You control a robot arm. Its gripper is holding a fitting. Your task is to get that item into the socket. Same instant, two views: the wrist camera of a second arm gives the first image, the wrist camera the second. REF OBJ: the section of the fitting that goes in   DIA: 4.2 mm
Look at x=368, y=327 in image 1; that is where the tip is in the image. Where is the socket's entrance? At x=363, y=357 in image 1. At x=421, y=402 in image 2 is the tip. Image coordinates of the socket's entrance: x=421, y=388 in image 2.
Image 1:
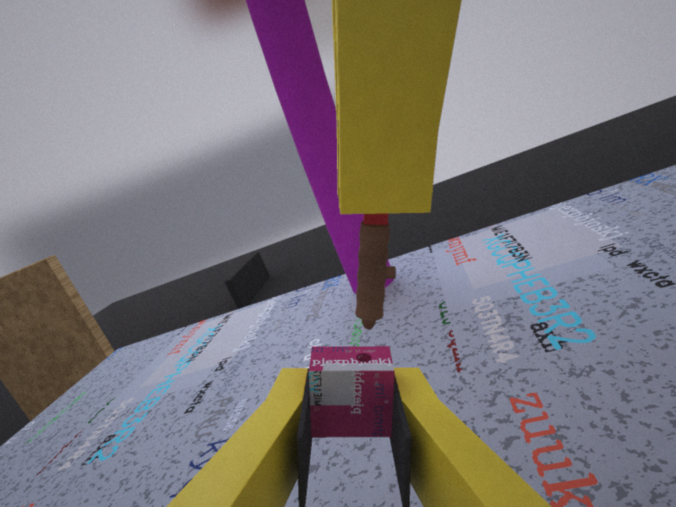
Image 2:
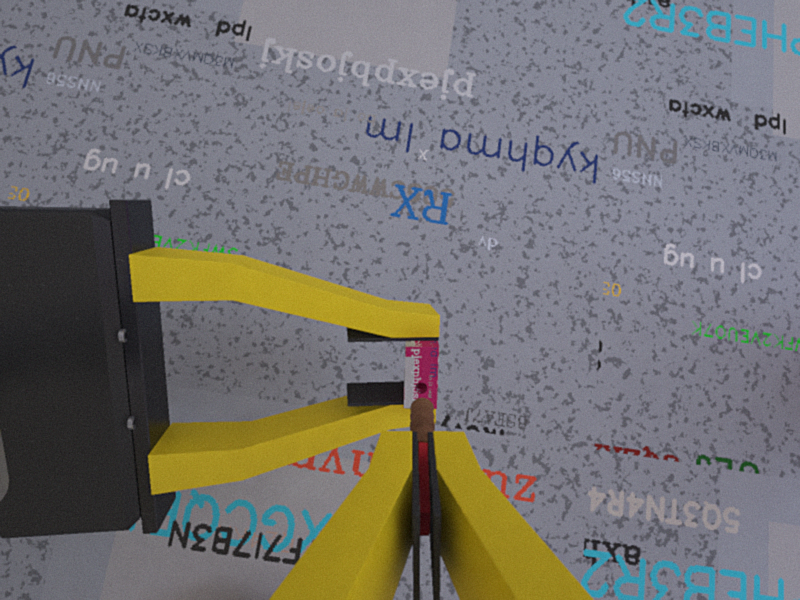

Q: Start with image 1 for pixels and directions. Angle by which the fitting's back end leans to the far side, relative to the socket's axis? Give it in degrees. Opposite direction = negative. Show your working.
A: If it were straight, the fitting would be seen about 59° from end-on
It's seen about 59° from end-on
Its back end leans 59 - 59 = 0°
So: 0
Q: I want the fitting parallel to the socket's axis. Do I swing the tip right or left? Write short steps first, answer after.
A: Tip at x=368, y=327
30 mm back along its center line: x=374, y=232
If it were straight, that would be at x=370, y=231
The difference has a component of 4.3 px right
At about 3.66 px/mm, that's 4.3 / 3.66 = 1.2 mm
Its back end leans asin(1.2 / 30) = 2° that way, so its tip points left
So: Right
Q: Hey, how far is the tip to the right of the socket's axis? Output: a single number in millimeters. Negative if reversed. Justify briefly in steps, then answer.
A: Tip at x=368, y=327, socket at x=363, y=357
Gap along the axis ≈ 10.7 mm
Pushed straight in, it lands at x=367, y=357
Its miss has a component of 3.8 px right
Scale that way ≈ 3.24 px/mm
Offset = 3.8 / 3.24 = 1.2 mm
So: 1.2
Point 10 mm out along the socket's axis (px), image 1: x=364, y=329
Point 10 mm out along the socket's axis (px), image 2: x=421, y=398
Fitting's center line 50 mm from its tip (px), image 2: x=423, y=489
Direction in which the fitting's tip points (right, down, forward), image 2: [0.04, -0.24, 0.97]
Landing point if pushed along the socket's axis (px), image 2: x=421, y=390
